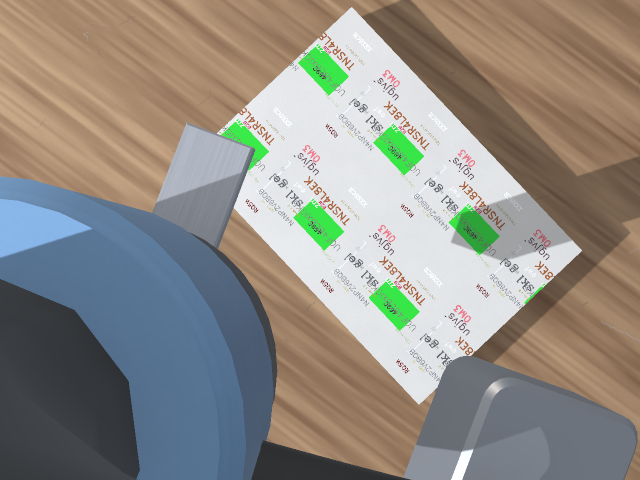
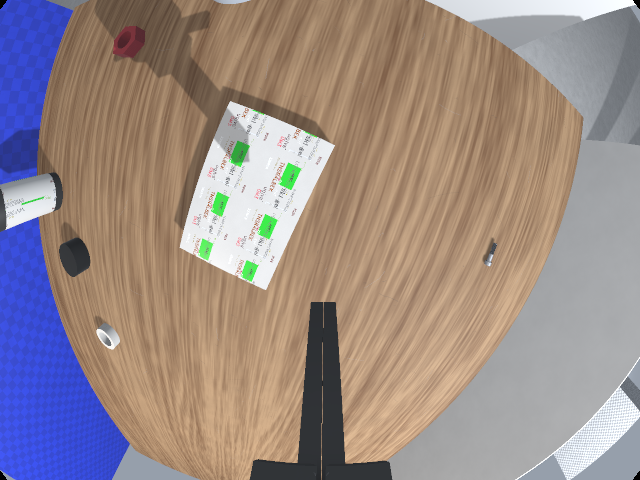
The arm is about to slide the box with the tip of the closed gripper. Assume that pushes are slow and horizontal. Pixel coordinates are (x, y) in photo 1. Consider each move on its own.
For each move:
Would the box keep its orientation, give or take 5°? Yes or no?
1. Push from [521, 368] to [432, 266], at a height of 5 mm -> Yes
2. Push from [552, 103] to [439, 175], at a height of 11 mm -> Yes
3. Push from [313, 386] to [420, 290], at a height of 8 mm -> No
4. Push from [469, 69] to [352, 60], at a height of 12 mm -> No
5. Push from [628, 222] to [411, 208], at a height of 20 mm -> No
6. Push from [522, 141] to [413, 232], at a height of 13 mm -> No
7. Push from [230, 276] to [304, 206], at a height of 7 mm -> No
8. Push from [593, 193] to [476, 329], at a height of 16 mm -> No
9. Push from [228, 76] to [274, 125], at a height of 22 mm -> Yes
